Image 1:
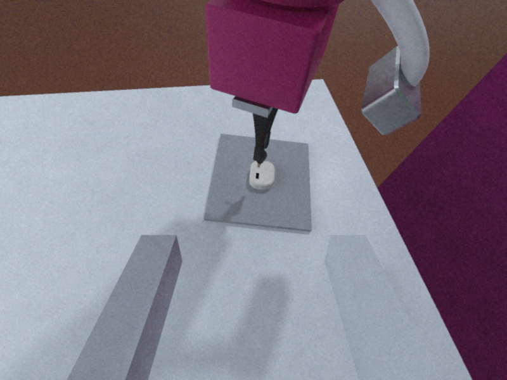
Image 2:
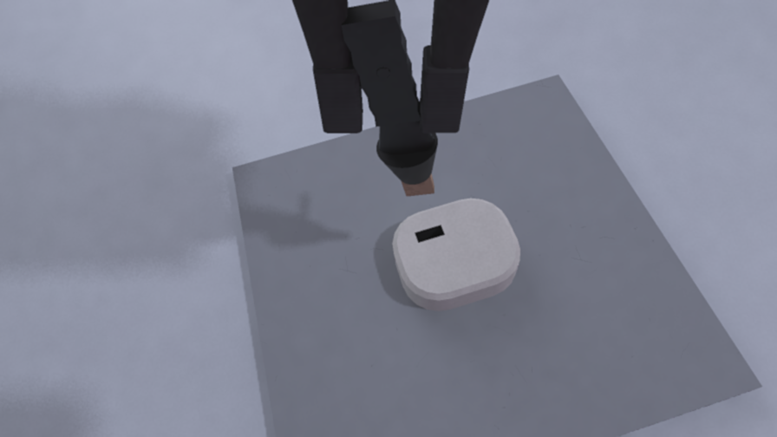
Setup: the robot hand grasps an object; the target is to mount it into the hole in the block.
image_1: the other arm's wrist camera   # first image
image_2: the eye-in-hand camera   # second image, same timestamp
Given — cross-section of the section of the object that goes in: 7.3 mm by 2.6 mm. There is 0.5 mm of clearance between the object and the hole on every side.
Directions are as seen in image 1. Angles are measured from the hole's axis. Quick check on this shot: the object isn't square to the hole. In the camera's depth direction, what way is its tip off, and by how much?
Away from the camera, 7°

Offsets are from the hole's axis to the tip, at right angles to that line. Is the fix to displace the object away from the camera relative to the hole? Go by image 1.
Yes

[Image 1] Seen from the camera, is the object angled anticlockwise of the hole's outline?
No

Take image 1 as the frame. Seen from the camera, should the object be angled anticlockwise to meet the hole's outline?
Yes
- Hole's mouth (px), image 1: [257, 175]
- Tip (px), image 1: [259, 164]
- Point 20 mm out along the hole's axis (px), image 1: [259, 165]
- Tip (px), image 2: [420, 190]
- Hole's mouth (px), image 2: [429, 233]
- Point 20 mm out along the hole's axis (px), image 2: [428, 198]
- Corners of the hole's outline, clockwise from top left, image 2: [414, 232], [440, 224], [445, 234], [418, 243]
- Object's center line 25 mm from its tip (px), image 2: [402, 131]
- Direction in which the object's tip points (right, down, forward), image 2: [0.19, 0.46, 0.87]
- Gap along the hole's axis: 24.6 mm
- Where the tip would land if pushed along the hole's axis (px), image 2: [423, 235]
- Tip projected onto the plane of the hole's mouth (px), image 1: [257, 177]

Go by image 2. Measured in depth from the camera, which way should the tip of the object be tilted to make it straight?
Toward the camera
